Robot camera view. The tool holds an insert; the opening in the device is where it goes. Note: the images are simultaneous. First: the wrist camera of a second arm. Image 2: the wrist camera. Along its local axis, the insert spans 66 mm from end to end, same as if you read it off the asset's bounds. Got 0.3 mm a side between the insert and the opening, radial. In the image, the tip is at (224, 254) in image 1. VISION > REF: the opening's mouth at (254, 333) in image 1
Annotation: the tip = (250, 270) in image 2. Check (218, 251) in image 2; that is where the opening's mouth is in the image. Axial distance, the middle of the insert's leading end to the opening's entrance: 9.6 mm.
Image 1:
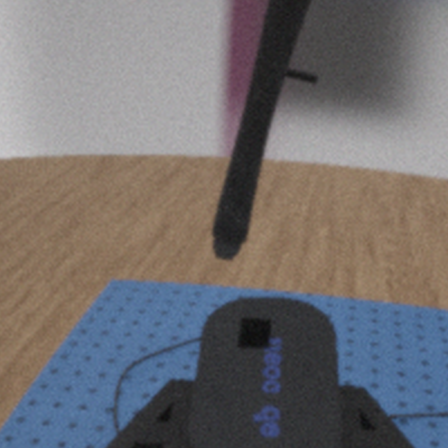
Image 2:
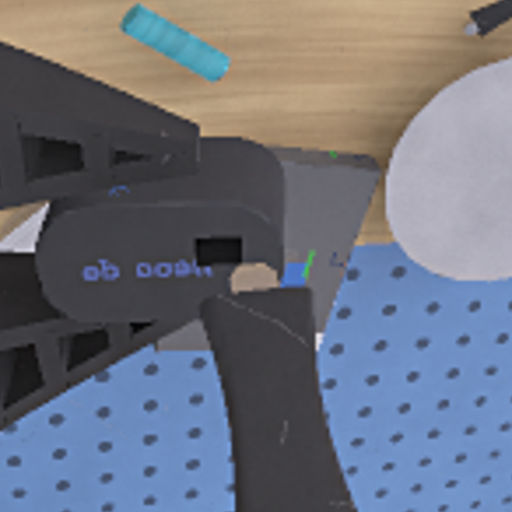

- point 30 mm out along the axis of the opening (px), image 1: (262, 124)
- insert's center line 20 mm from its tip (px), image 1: (260, 103)
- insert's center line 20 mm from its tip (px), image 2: (277, 418)
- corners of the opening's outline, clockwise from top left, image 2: (194, 238), (242, 236), (242, 265), (196, 266)
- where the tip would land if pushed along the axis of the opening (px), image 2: (253, 221)
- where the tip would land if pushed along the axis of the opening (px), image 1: (225, 310)
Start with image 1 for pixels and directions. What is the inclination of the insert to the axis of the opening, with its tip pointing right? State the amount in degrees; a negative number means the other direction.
-11
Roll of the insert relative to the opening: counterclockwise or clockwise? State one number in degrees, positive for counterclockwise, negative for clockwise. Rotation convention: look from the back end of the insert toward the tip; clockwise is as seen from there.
0
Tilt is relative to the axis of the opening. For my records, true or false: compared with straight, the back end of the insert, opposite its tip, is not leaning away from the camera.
False
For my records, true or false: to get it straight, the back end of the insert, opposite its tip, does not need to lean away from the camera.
True
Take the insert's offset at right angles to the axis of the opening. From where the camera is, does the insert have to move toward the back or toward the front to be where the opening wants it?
front
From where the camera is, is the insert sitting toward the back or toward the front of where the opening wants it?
back
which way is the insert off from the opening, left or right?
left
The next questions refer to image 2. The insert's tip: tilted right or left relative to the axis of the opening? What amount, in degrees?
10° left
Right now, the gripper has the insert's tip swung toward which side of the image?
Left
